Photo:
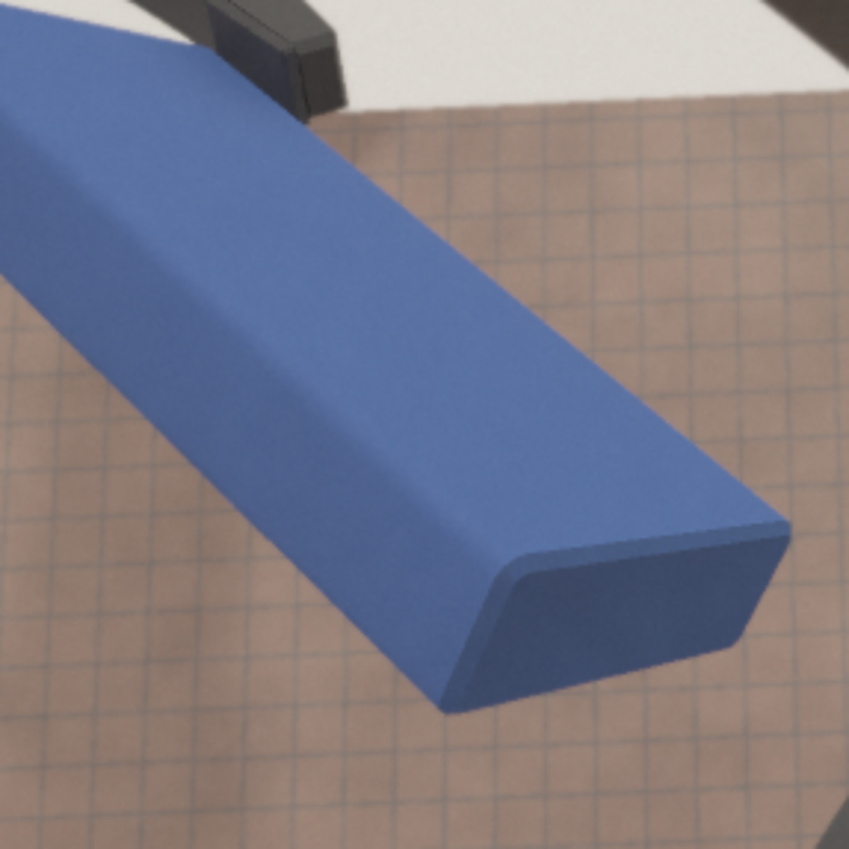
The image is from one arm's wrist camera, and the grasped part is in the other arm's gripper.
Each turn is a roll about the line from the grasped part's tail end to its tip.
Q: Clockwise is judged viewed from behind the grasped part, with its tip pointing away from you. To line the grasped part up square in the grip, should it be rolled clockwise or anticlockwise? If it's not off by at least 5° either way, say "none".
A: clockwise
